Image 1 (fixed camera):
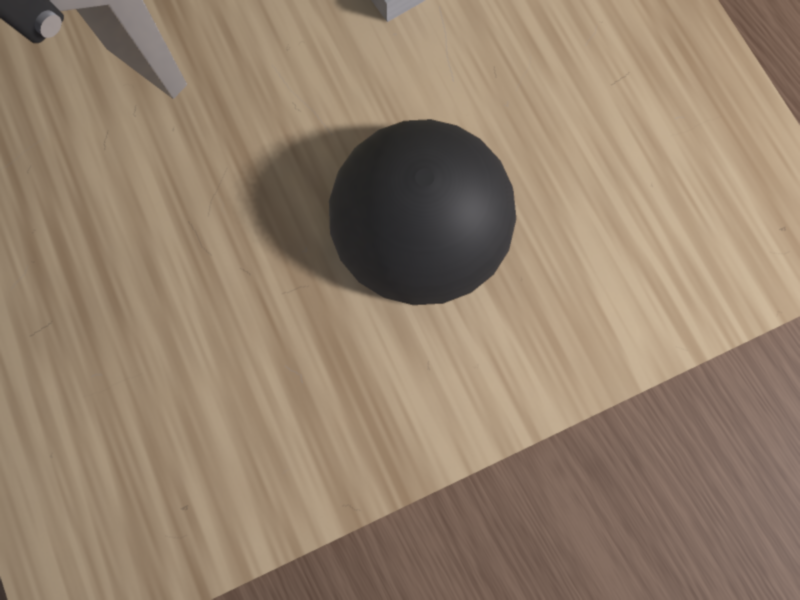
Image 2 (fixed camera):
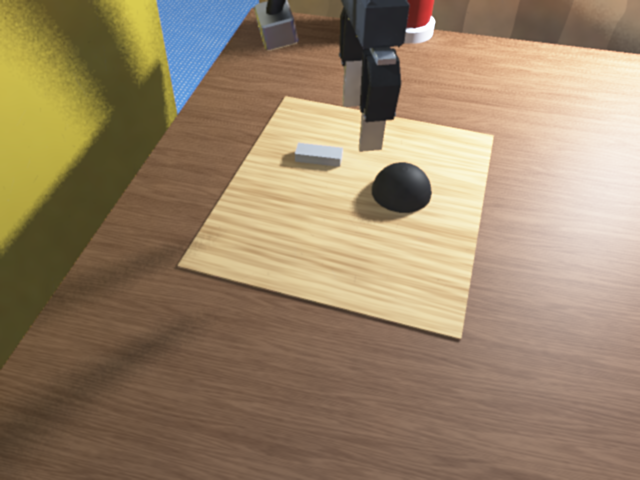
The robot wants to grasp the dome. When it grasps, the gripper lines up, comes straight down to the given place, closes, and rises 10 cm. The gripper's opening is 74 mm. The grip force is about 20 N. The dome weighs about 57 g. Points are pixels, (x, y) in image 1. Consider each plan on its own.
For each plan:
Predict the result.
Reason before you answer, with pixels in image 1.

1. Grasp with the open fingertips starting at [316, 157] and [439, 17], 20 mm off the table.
Way in: clear.
The fingers overlap it by 2 mm from their tips.
They only catch its edge, so the first finger pushes it aside.
Answer: A finger catches its edge, and pushes it aside.

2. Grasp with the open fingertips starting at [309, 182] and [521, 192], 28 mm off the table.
Way in: clear.
The fingers overlap it by 8 mm from their tips.
They meet a corner or a slope.
That's too steep for friction to hold.
Answer: It slips out of the fingers as they lift.
